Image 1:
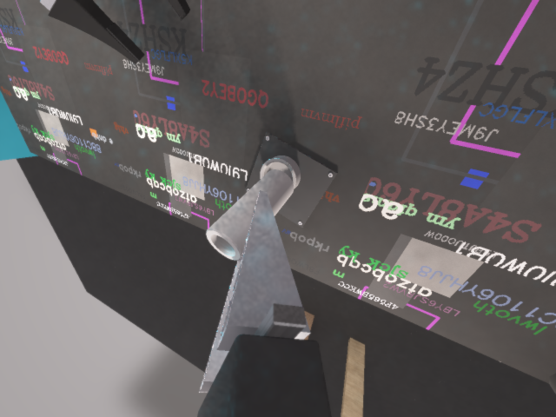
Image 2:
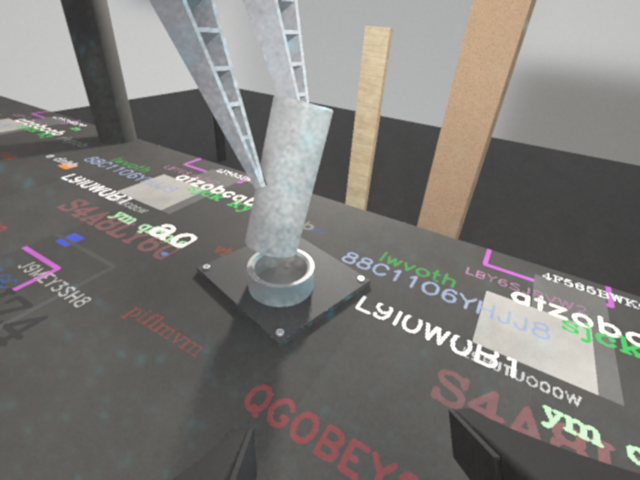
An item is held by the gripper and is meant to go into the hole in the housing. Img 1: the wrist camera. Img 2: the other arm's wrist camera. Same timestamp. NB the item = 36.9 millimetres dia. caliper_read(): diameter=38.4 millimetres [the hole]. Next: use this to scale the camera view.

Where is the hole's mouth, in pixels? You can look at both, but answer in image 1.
(277, 178)
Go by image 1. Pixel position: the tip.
(279, 183)
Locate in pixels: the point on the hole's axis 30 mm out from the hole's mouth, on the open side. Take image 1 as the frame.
(266, 186)
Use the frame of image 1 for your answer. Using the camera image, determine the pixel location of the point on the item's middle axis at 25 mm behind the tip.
(268, 196)
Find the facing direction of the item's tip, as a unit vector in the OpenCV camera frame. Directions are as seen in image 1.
[0.47, -0.61, 0.64]
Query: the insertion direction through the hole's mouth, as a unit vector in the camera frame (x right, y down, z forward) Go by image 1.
[0.39, -0.41, 0.83]
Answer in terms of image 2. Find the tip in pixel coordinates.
(271, 245)
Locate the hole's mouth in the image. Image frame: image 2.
(281, 264)
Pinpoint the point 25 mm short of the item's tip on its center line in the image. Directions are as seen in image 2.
(279, 212)
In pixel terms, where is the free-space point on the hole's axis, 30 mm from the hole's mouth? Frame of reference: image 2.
(281, 229)
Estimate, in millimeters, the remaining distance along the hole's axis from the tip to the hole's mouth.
13.1 mm
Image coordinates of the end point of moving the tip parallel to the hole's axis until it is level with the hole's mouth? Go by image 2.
(271, 260)
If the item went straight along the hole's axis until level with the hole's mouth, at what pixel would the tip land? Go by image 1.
(283, 180)
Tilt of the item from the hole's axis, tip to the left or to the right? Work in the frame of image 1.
Right
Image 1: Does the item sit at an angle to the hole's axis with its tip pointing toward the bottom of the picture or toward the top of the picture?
Up
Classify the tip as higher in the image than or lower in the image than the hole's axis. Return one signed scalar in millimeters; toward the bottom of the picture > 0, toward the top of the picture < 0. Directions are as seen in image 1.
1.9
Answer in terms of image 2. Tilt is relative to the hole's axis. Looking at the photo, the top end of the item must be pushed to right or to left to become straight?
left
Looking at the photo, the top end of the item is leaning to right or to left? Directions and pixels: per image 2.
right
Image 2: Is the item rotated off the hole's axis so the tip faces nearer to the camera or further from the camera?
Nearer
